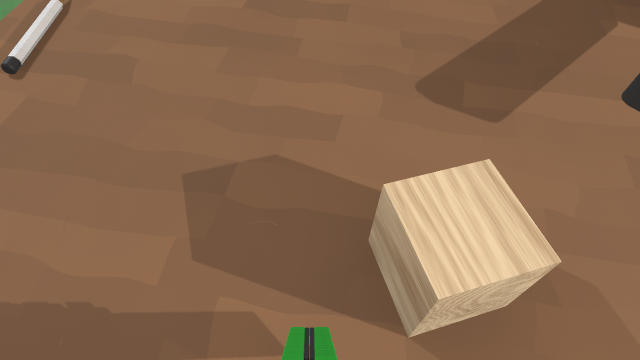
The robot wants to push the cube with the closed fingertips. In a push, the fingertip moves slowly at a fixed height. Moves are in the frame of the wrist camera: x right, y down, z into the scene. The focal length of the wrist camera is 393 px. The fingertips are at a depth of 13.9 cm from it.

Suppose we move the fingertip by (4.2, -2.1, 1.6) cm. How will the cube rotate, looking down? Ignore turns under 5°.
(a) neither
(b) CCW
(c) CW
a

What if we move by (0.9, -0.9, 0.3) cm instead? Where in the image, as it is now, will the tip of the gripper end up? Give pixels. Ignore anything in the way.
(335, 317)
